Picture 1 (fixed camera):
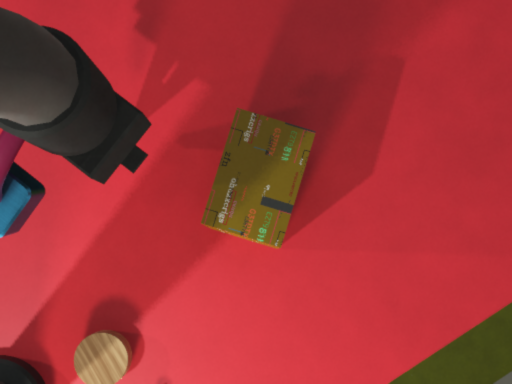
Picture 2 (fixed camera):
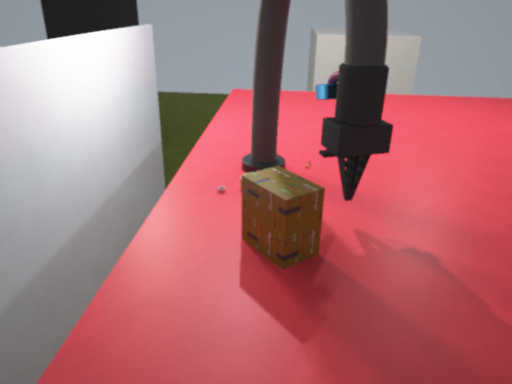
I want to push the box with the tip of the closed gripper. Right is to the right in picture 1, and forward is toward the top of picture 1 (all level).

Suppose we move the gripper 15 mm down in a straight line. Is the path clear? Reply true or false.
true
